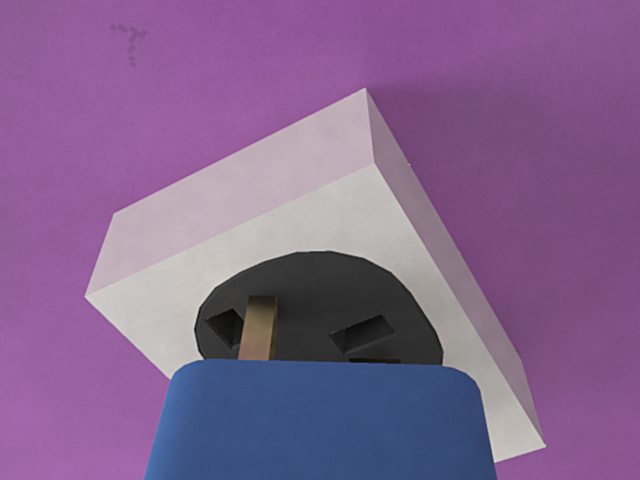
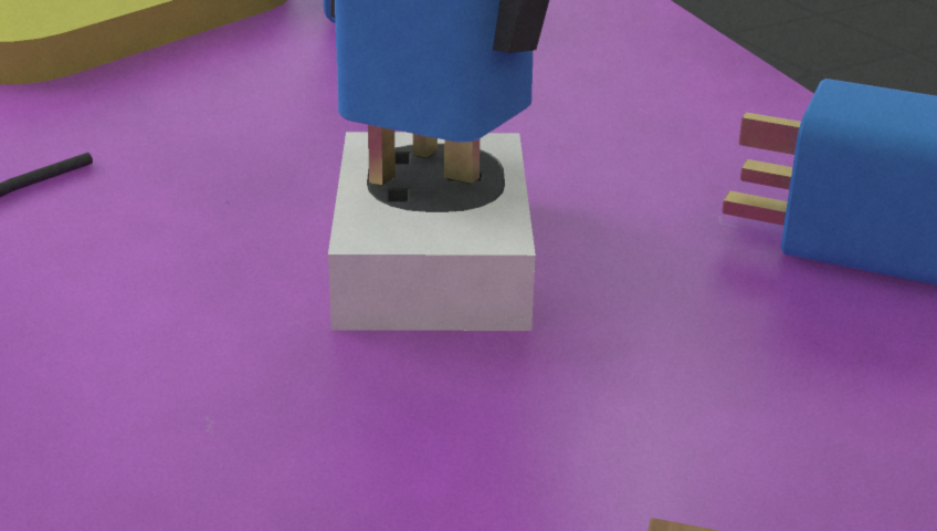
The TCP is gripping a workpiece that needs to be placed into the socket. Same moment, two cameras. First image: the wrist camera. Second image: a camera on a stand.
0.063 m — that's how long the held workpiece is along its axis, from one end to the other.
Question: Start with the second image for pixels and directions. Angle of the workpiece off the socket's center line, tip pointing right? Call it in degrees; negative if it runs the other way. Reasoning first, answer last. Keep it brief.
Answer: Tip at (436,174)
30 mm back along its center line: (436,61)
If it were straight, that would be at (436,63)
The difference has a component of 0.6 px left
At about 4.05 px/mm, that's 0.6 / 4.05 = 0.1 mm
Its rear end leans asin(0.1 / 30) = 0° that way
Answer: 0

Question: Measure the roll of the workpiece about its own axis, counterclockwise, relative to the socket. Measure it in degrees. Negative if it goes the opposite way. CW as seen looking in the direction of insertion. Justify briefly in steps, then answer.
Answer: Across its tip, its midline runs from (397,166) to (475,182)
Matched to the socket, that would run from (391,174) to (480,174)
So it's rolled about 29° clockwise
Answer: -29

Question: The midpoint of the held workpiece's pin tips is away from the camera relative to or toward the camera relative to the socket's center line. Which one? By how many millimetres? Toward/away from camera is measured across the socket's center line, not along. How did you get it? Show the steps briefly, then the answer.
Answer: The second image: tip at (436,174), socket at (436,176)
The first image: tip at (326,364), socket at (321,351)
Let g be the gap along the axis, d the offset away from the second image's camera, and s the offset to the right in the second image
s ≈ 0.0 mm
In the second image it looks 0.5 mm out along the axis: 0.9 g + 0.44 d = 0.5
In the first image it looks 2.0 mm out along the axis: 0.73 g - 0.6 d - 0.33 s = 2.0
Solving: g = 1.4 mm, d = -1.7 mm
Answer: Toward, 1.7 mm

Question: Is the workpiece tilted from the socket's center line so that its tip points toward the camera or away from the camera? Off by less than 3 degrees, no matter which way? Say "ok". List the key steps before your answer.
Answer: If it were straight, the workpiece would be seen about 64° from end-on
It's seen about 68° from end-on
Its rear end leans 68 - 64 = 4° away from the camera, so its tip points toward the camera
Answer: Toward
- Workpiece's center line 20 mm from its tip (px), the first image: (322,468)
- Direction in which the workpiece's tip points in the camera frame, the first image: [0.04, -0.58, 0.81]
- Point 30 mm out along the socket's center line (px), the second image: (436,66)
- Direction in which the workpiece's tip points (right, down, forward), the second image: [-0.01, 0.90, 0.43]
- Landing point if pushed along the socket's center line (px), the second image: (436,178)
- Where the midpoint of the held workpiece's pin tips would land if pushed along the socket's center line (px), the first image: (326,357)
